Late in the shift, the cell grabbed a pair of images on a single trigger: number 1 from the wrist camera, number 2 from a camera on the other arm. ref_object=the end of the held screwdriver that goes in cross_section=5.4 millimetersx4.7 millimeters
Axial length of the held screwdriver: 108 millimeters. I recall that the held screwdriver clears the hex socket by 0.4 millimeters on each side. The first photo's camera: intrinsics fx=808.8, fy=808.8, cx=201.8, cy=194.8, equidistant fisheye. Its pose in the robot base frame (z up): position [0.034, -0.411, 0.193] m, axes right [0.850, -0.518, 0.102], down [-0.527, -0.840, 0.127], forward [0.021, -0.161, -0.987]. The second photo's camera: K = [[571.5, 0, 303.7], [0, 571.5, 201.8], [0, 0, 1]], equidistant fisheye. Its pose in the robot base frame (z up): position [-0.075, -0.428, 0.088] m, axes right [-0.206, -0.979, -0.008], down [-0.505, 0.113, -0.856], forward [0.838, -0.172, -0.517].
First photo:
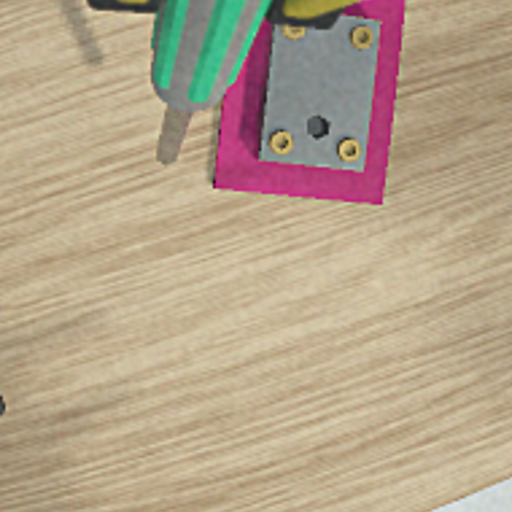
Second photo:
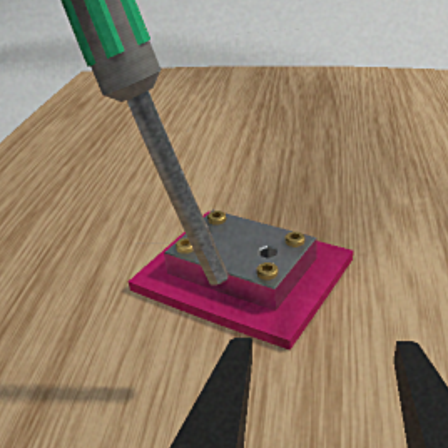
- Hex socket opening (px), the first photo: [318, 126]
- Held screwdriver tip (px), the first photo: [166, 155]
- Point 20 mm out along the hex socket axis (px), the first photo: [337, 130]
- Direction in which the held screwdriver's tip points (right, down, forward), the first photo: [-0.12, 0.23, 0.97]
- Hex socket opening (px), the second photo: [267, 251]
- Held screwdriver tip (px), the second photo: [219, 279]
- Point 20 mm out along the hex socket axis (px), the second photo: [265, 199]
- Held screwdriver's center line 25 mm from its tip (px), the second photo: [178, 190]
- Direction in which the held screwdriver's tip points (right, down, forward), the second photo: [0.33, 0.87, 0.36]
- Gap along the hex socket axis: 22.2 mm
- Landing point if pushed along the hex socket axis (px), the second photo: [227, 343]
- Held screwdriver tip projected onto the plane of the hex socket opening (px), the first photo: [161, 149]
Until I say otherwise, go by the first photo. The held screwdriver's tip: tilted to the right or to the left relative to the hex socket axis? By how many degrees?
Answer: Left, 2°
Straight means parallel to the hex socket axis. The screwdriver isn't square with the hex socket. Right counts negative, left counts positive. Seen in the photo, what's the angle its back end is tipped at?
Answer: -2°
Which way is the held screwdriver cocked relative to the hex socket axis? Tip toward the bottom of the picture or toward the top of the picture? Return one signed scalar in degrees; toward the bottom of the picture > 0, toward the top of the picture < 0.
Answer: 20
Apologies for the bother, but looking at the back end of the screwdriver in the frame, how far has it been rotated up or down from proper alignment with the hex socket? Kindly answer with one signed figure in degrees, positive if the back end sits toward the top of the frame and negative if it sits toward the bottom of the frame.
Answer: +20°
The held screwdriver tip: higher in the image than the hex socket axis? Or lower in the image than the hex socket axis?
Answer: Lower
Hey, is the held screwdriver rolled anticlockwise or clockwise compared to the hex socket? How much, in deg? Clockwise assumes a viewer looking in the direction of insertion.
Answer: Can't tell exactly from this view: probably between 18° clockwise and 15° anticlockwise. I'd look again from closer, or from another side.
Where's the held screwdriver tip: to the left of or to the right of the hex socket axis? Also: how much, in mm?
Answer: Left, 42.7 mm
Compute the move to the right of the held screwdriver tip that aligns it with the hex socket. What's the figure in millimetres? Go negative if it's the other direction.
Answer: 42.7
